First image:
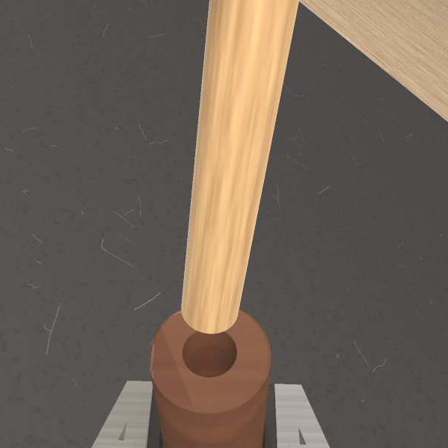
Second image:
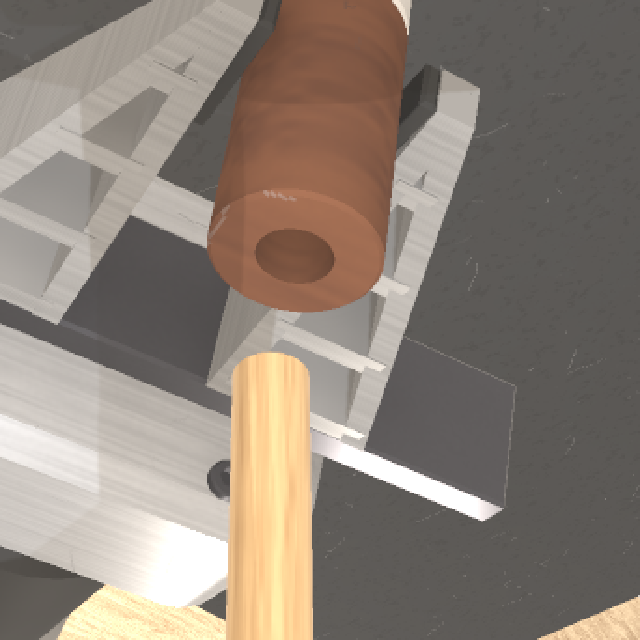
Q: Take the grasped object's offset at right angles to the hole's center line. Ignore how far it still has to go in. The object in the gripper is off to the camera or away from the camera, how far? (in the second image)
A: Away from the camera, 1.8 mm.
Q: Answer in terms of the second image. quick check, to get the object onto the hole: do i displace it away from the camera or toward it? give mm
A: toward the camera, 1.8 mm
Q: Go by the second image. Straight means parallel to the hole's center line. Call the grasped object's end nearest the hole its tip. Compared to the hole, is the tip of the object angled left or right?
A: Left.
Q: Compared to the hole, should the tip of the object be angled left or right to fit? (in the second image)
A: Right.
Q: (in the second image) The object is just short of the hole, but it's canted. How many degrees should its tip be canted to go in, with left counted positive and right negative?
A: -7°
